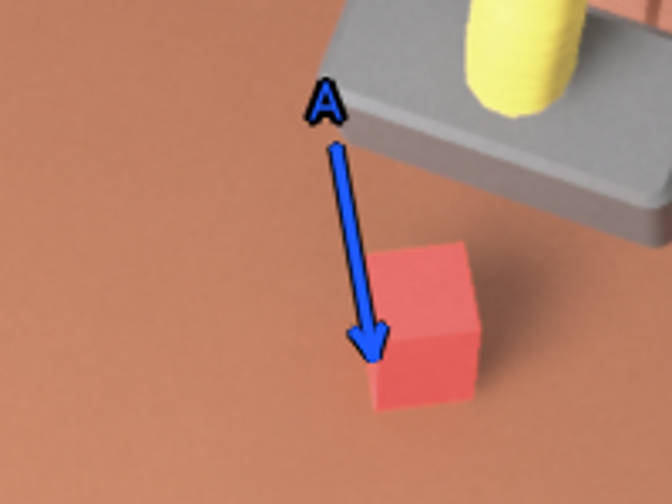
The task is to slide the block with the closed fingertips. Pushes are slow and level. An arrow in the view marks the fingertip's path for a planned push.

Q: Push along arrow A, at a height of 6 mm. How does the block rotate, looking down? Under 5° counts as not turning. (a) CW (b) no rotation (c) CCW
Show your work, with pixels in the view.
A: The push goes from (336, 148) to (373, 356).
In the view, it goes mostly down.
The center of mass is at (418, 328). Projected to the push's height, it's at (417, 347).
The push's line passes left of the center of mass.
Pushing down, left of the center of mass, turns it counterclockwise.
Answer: c
